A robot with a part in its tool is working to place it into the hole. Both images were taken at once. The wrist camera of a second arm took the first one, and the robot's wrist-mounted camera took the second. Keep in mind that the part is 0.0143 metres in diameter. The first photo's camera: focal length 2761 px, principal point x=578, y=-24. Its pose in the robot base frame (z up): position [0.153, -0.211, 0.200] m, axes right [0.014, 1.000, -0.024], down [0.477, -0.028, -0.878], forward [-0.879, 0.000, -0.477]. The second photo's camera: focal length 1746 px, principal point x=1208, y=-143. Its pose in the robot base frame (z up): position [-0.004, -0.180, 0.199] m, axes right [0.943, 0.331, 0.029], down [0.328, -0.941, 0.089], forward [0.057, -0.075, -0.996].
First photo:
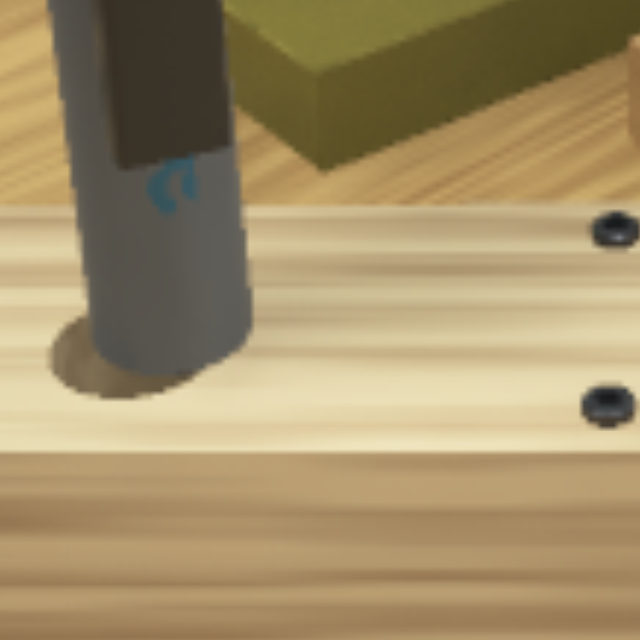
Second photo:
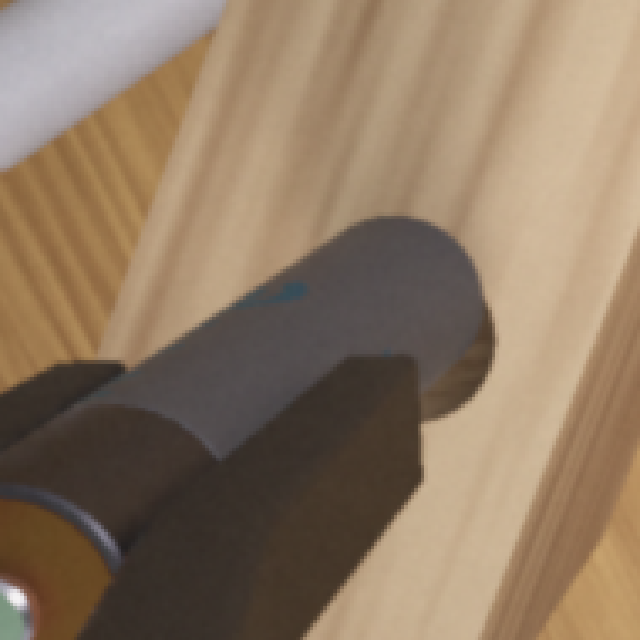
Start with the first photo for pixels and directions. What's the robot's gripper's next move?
Move the part 3.6 mm left and 0.8 mm closer to the camera. Then guide it straight in.

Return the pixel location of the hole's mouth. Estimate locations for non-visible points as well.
x=133, y=347

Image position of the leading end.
x=173, y=330

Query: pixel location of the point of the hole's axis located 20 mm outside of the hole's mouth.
x=109, y=156

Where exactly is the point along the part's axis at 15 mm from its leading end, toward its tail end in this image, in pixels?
x=157, y=188

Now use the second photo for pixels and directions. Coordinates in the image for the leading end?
x=398, y=298

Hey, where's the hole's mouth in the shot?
x=406, y=338

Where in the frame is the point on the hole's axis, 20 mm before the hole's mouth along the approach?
x=286, y=439

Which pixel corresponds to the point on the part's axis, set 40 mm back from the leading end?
x=108, y=526

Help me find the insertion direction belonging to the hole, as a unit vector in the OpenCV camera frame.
[-0.03, -0.09, 1.00]

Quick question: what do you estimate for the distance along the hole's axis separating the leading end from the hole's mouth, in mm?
0.7 mm

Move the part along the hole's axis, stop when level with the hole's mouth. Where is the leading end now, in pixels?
x=401, y=295

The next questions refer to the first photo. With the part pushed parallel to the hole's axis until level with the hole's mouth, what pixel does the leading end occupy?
x=174, y=337
